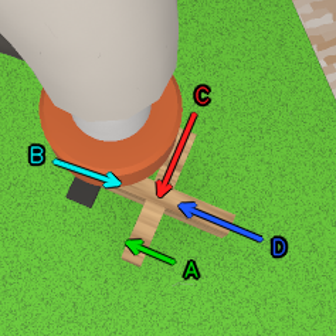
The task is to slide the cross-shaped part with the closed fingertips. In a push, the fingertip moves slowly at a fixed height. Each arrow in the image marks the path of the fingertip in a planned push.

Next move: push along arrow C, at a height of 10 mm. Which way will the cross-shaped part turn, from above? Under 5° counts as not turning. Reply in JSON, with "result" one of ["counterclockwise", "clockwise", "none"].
{"result": "none"}
